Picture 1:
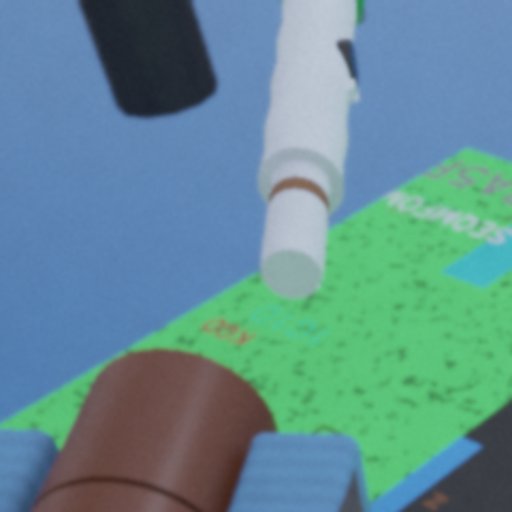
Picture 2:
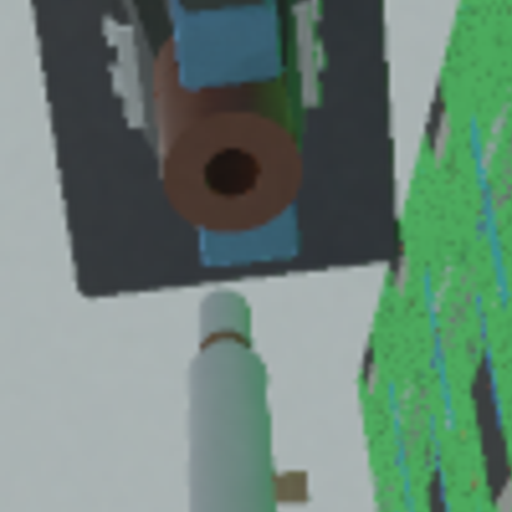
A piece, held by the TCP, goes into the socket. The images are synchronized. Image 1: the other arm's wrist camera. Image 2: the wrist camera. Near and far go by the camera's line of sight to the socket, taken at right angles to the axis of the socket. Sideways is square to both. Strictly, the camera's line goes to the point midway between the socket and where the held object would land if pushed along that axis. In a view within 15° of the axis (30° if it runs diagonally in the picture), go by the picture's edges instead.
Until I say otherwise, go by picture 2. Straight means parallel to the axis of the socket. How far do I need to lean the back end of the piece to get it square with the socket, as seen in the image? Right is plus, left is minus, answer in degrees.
2°
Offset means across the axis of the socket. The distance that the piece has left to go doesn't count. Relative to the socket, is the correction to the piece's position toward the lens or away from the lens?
Toward the lens
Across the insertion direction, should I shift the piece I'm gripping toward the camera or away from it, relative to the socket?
I should shift it toward the camera.
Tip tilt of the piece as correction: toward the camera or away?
As correction, the tip should be tilted 7° toward the camera.
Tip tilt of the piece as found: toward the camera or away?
As found, the tip is tilted 7° away from the camera.
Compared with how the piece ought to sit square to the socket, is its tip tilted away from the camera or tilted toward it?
Away from the camera
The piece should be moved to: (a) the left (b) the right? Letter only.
b
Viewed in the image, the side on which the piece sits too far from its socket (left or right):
Left
